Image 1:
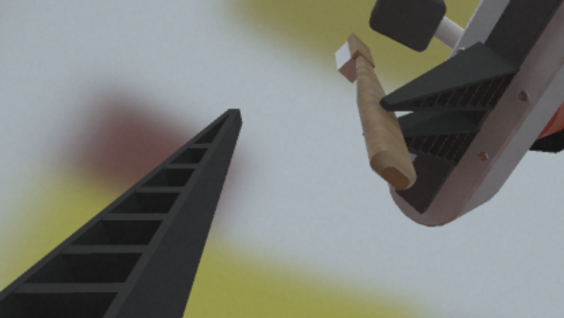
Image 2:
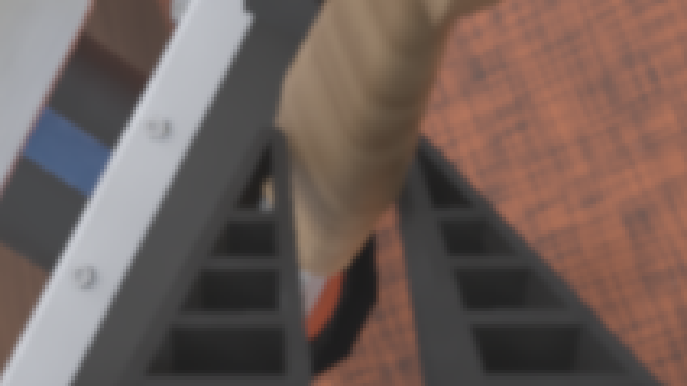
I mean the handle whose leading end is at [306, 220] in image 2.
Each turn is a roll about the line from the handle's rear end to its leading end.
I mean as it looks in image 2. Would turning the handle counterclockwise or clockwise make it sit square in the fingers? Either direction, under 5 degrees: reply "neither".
Clockwise

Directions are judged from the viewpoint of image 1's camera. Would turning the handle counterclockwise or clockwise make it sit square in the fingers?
Counterclockwise

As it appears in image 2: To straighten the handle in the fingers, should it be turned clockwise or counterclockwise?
Clockwise
